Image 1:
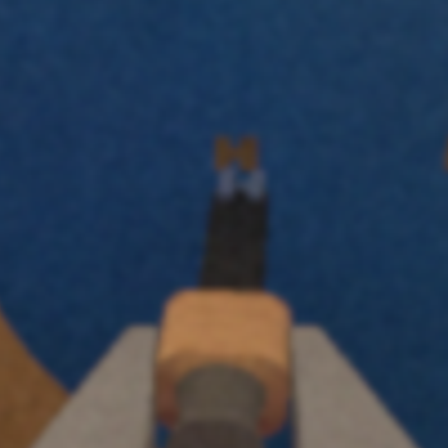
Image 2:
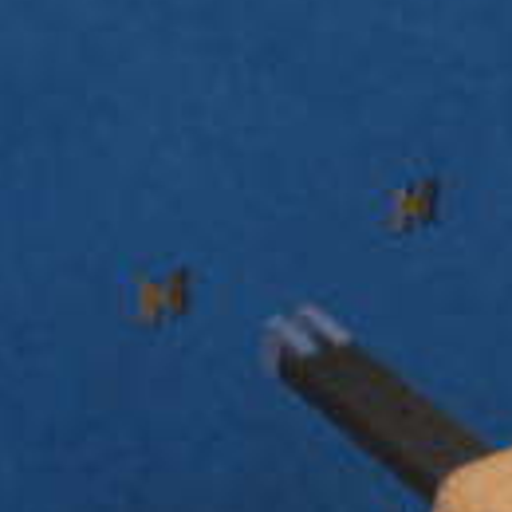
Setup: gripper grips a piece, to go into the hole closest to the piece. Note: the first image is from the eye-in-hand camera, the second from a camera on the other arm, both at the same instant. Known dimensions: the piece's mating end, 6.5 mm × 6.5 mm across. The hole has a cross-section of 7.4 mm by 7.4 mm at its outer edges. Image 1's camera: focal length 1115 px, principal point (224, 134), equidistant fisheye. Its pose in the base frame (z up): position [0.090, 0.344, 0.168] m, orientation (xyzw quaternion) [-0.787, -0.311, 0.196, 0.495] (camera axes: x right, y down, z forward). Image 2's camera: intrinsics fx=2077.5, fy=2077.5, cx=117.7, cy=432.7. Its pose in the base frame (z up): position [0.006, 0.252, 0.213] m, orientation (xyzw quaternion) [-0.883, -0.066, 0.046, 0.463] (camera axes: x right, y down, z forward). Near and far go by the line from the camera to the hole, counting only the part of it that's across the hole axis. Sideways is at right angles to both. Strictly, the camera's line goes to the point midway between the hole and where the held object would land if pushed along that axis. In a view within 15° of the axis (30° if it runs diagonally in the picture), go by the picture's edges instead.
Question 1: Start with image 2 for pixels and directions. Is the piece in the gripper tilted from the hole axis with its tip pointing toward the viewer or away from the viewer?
Away
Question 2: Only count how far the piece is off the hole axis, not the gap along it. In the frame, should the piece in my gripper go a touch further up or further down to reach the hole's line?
down
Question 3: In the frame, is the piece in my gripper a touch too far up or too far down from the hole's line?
up
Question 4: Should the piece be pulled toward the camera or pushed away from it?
pushed
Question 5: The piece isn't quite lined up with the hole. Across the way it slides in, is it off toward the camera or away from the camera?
toward
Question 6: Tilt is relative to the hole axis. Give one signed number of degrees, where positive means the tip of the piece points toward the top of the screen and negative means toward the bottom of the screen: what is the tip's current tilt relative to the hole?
2.8
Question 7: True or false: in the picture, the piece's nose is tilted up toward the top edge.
True
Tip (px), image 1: (242, 187)
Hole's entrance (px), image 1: (235, 155)
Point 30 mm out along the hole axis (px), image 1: (237, 245)
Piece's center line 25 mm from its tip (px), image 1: (233, 277)
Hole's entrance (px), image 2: (164, 299)
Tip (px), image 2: (285, 335)
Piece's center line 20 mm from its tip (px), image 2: (389, 419)
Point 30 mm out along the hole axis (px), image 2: (316, 409)
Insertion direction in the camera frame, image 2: [-0.56, -0.46, 0.69]
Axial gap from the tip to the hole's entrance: 23.0 mm
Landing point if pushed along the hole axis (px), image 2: (169, 255)
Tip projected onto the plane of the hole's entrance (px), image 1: (240, 123)
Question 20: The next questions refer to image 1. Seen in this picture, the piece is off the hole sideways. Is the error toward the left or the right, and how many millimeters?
Toward the right, 0.9 mm
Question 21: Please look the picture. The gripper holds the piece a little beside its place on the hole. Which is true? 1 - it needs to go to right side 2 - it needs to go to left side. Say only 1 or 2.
2
